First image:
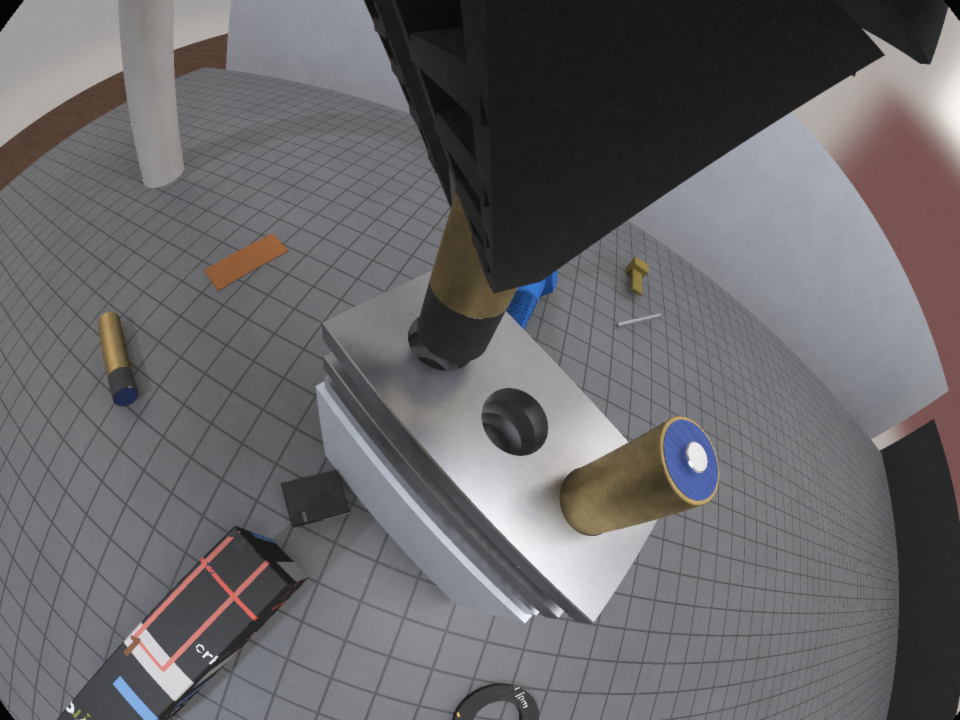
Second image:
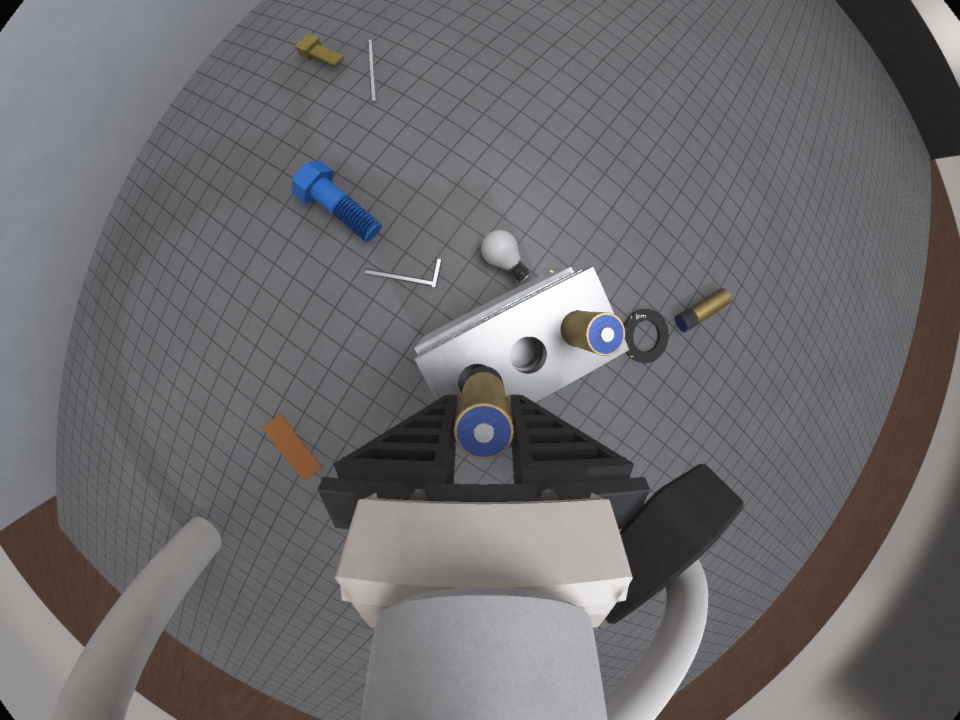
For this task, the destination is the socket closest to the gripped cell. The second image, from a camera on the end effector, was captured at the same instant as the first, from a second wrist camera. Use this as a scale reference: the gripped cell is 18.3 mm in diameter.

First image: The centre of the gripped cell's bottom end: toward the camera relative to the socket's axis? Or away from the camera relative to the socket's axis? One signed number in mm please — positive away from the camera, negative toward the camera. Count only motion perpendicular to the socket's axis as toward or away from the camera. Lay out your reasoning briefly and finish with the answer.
The first image: tip at (453, 333), socket at (442, 340)
The second image: tip at (483, 384), socket at (477, 382)
Let g be the gap along the axis, d the offset away from the first image's camera, and s the offset to the right in the first image
s ≈ 1.8 mm
In the first image it looks 2.6 mm out along the axis: 0.61 g + 0.79 d - 0.01 s = 2.6
In the second image it looks 2.1 mm out along the axis: 0.22 g - 0.79 d - 0.57 s = 2.1
Solving: g = 6.9 mm, d = -2.0 mm
Answer: -2.0
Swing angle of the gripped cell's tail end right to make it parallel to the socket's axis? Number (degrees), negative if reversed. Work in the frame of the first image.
3
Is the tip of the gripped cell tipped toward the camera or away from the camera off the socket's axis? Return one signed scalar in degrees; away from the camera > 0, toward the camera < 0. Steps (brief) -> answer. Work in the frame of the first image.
Tip at (453, 333)
20 mm back along its center line: (476, 273)
If it were straight, that would be at (479, 279)
The difference has a component of 4.6 px away from the camera
At about 3.11 px/mm, that's 4.6 / 3.11 = 1.5 mm
Its tail end leans asin(1.5 / 20) = 4° that way, so its tip points toward the camera
Answer: -4
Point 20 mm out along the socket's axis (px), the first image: (465, 291)
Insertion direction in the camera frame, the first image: [-0.34, 0.50, 0.80]
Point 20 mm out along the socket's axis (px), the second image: (480, 392)
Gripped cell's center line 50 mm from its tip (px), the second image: (483, 417)
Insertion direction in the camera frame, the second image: [-0.09, -0.16, 0.98]
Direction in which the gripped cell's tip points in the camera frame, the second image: [0.00, -0.17, 0.99]
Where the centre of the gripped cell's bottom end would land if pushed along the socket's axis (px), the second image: (482, 381)
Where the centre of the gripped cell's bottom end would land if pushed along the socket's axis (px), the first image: (445, 348)
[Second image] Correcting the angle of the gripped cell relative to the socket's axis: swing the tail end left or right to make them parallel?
Right
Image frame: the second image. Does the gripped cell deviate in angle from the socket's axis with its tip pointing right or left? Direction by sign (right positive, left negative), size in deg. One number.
5
